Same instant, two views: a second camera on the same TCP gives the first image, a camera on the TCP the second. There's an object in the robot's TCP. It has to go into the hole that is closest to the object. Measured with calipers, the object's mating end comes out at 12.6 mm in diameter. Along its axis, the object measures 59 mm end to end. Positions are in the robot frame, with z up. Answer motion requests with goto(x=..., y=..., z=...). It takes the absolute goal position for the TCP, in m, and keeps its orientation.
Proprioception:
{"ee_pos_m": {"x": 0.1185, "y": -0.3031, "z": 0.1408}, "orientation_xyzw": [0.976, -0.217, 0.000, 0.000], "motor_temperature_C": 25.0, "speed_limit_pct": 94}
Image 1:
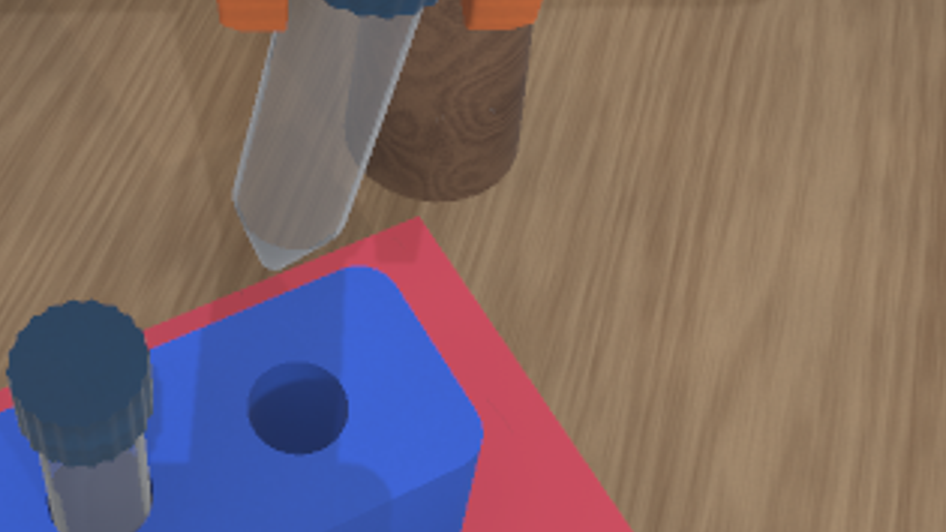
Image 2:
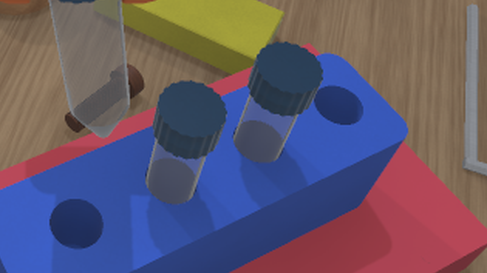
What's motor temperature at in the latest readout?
25.0 C
